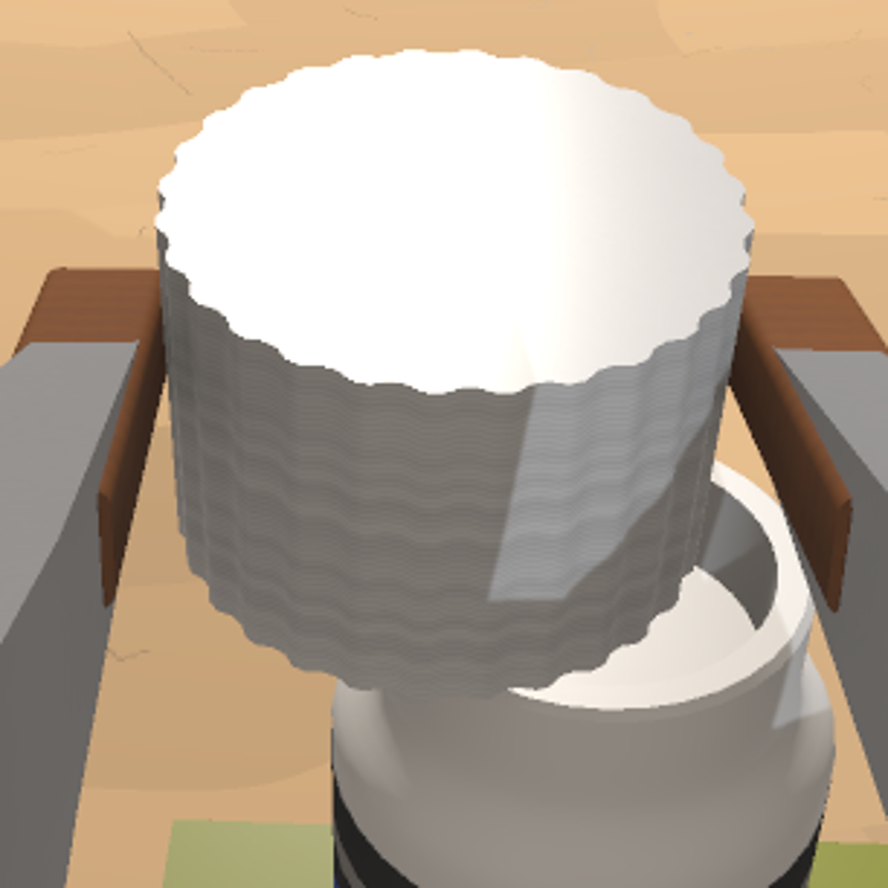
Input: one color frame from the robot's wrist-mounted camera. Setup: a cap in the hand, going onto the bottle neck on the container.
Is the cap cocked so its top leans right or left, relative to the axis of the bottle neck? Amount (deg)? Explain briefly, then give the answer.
Leading end at [439, 507]
20 mm back along its center line: [450, 292]
If it were straight, that would be at [445, 284]
The difference has a component of 5.8 px right
At about 14.51 px/mm, that's 5.8 / 14.51 = 0.4 mm
Its top leans asin(0.4 / 20) = 1° that way, so its leading end points left
Final answer: 1° right
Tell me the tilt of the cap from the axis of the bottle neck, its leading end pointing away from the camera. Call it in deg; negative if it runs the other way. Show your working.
If it were straight, the cap would be seen about 50° from end-on
It's seen about 47° from end-on
Its top leans 50 - 47 = 3° towards the camera, so its leading end points away from the camera
Final answer: 3
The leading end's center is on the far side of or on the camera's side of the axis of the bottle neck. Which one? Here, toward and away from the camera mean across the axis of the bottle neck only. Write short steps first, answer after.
Leading end at [439, 507], bottle neck at [597, 559]
Gap along the axis ≈ 2.6 mm
Pushed straight on, it lands at [438, 532]
Its miss has a component of 16.4 px away from the camera
Scale that way ≈ 8.58 px/mm
Offset = 16.4 / 8.58 = 1.9 mm
Final answer: Far side
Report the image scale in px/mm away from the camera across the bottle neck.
8.7
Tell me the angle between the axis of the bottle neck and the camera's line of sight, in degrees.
49
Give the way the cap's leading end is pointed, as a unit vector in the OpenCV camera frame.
[-0.02, 0.70, 0.71]
